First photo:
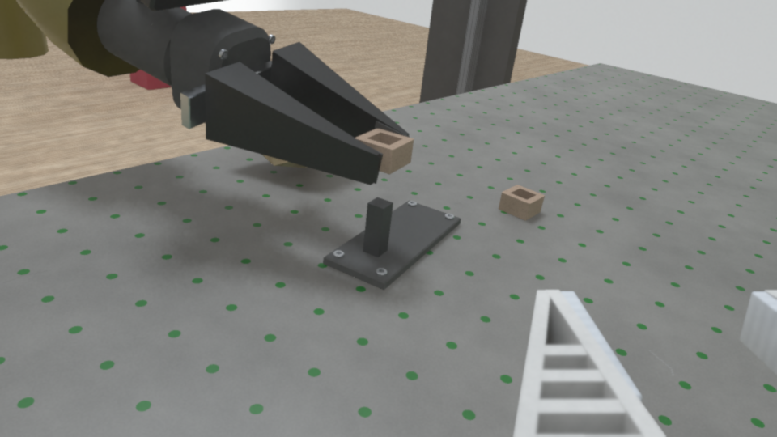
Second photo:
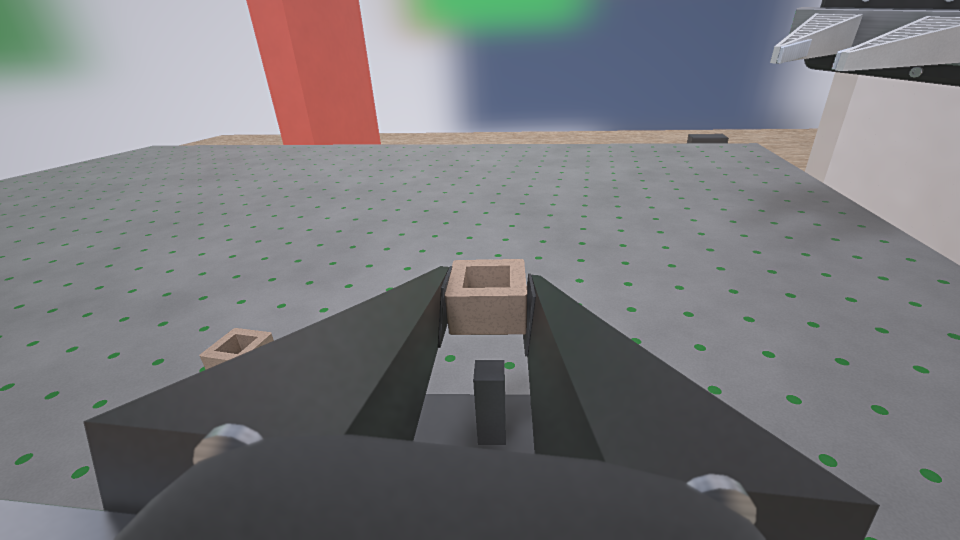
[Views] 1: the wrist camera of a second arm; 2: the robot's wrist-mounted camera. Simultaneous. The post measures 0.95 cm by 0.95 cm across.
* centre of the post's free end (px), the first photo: (380, 202)
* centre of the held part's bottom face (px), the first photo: (382, 162)
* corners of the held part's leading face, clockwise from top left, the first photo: (352, 162), (375, 151), (411, 162), (389, 174)
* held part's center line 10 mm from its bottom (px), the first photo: (384, 143)
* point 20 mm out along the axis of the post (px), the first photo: (384, 165)
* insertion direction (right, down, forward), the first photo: [-0.11, 0.88, 0.46]
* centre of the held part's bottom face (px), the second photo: (488, 313)
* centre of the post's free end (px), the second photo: (489, 369)
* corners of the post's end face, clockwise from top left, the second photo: (475, 360), (504, 360), (504, 380), (473, 380)
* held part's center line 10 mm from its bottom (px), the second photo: (487, 283)
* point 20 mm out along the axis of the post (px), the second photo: (486, 316)
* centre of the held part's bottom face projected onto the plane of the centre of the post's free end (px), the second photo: (491, 372)
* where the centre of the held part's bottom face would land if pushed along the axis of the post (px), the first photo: (378, 202)
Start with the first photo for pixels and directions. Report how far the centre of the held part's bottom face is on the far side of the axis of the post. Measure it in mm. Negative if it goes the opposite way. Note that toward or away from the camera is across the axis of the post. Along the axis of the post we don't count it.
-0.2
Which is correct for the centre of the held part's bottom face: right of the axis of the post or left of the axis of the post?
left
